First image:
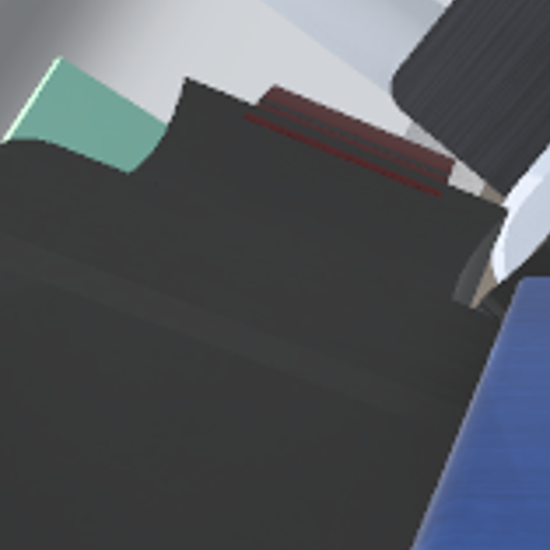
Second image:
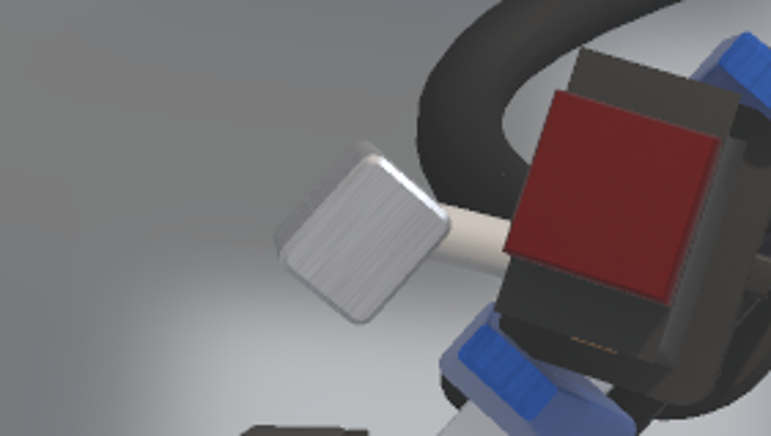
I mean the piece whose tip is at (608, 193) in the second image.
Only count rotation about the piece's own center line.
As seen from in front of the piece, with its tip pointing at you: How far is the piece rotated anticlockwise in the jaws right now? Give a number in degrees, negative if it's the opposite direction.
24
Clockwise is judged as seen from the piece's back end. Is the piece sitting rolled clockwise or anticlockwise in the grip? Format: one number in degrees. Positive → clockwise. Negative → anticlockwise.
24
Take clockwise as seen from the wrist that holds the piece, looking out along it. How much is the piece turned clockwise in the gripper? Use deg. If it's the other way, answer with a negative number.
24
